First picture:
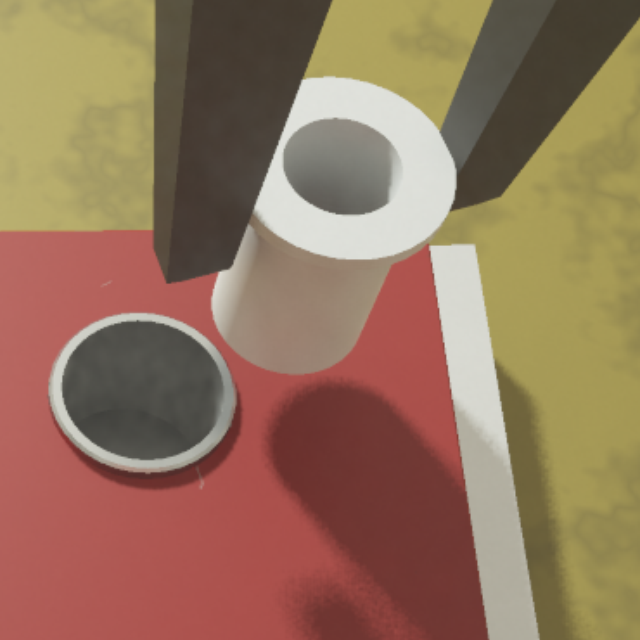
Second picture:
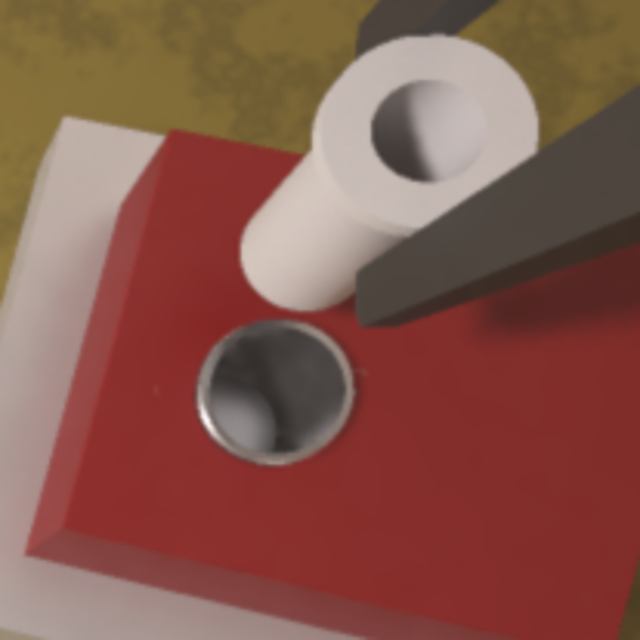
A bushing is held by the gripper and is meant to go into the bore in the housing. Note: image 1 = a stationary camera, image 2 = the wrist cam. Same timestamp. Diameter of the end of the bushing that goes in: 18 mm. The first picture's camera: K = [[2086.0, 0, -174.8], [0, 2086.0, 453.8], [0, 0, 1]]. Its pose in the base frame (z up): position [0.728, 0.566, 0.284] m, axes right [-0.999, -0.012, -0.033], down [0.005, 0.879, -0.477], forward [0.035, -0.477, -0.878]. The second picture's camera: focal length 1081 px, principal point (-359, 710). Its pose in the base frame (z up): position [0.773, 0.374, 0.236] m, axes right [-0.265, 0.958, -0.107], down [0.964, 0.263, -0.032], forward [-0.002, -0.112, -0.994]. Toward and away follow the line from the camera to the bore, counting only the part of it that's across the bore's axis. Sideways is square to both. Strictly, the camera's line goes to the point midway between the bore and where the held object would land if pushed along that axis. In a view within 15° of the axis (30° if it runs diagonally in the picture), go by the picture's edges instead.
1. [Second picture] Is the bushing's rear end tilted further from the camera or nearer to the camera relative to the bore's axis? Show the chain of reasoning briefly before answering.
If it were straight, the bushing would be seen about 33° from end-on
It's seen about 35° from end-on
Its rear end leans 35 - 33 = 2° further from the camera, so its leading end points nearer to the camera
So: Further
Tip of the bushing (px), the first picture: (287, 310)
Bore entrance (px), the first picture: (142, 389)
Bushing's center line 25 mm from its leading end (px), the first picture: (335, 186)
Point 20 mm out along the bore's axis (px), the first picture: (160, 301)
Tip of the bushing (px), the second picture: (305, 251)
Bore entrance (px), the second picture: (277, 390)
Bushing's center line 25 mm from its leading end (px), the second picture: (409, 149)
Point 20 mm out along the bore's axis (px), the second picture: (347, 342)
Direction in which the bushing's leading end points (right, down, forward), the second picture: [0.10, 0.08, 0.99]
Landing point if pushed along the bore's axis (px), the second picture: (272, 281)
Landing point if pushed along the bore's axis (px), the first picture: (273, 354)
